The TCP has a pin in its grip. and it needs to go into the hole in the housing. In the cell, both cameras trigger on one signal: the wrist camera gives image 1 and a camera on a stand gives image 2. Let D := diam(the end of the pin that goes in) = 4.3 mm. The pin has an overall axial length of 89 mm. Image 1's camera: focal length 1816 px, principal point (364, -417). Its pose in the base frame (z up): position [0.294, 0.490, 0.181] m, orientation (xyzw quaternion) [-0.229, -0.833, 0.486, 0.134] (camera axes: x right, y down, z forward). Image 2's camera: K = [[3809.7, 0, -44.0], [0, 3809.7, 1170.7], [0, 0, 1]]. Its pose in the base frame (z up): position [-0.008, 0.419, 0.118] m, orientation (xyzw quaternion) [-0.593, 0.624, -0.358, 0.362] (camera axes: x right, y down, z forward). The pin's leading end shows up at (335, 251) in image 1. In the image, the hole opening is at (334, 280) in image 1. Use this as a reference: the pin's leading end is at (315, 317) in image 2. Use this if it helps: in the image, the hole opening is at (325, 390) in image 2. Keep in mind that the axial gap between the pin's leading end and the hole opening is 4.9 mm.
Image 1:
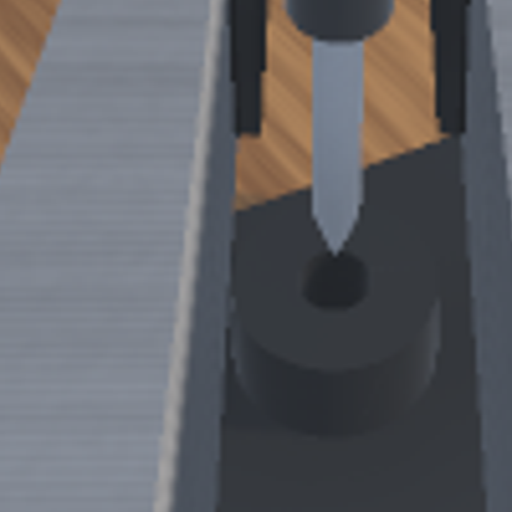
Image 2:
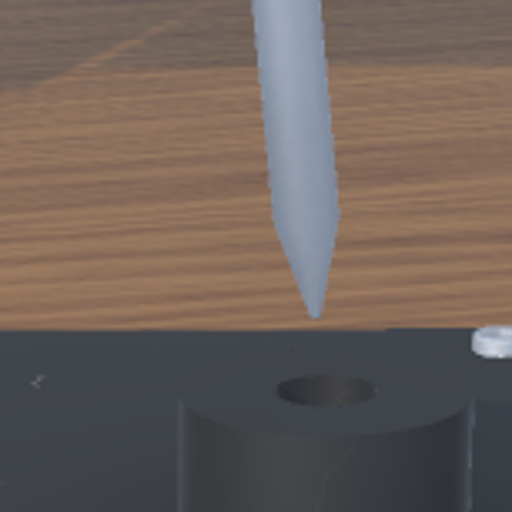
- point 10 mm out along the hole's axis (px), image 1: (333, 205)
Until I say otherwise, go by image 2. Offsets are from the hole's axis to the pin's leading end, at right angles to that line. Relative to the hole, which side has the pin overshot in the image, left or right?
Left
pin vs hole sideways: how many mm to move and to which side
0.8 mm, right
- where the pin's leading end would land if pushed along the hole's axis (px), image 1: (335, 287)
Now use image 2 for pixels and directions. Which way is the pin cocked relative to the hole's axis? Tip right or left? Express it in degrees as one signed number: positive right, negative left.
6
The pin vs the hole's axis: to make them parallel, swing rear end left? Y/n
no
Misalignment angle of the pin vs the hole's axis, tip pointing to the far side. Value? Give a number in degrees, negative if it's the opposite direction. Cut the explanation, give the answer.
-2
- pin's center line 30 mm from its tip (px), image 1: (339, 34)
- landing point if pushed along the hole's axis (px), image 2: (314, 389)
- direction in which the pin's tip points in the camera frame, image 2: [0.13, 0.89, 0.44]
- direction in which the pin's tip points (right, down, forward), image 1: [-0.02, 0.81, 0.59]
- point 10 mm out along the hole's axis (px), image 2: (328, 240)
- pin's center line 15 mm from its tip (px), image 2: (294, 85)
